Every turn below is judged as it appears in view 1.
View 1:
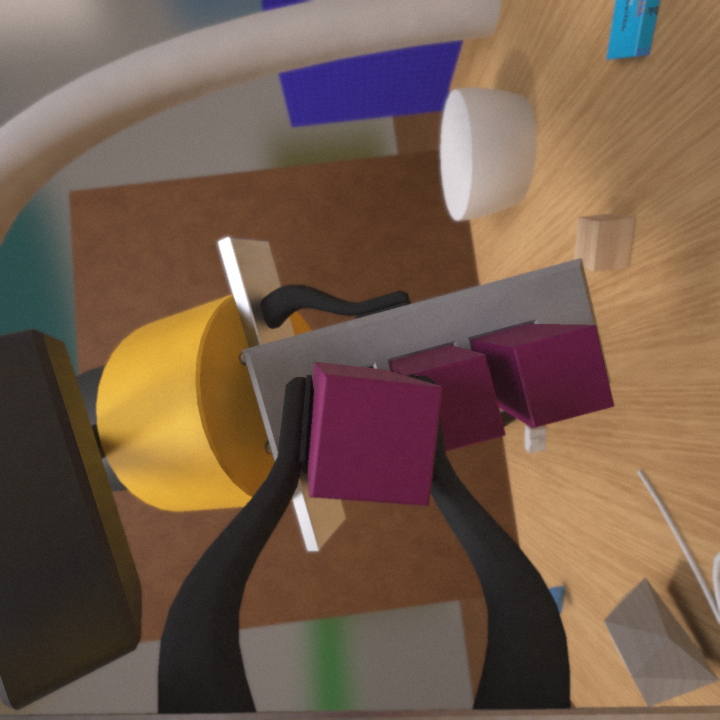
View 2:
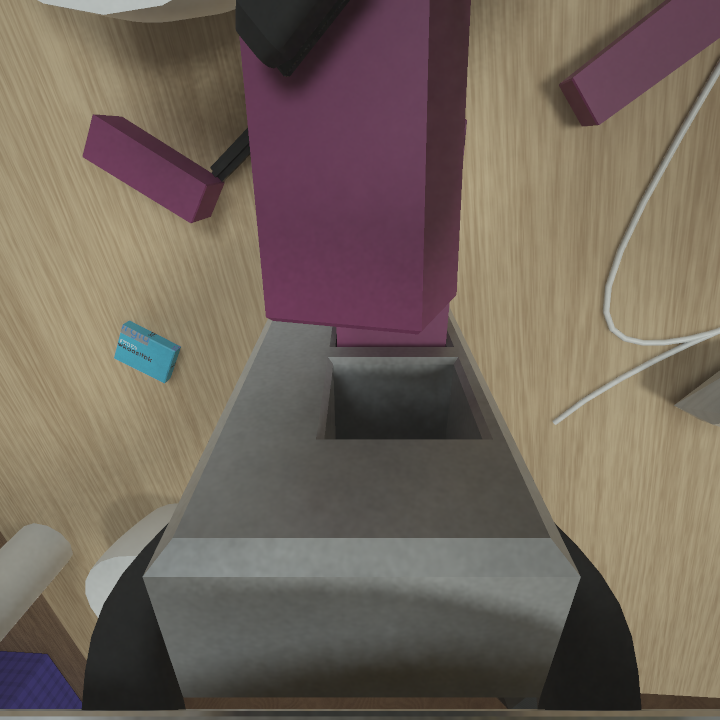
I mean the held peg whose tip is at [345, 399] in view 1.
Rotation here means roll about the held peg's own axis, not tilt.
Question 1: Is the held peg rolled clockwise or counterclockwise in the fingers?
Clockwise
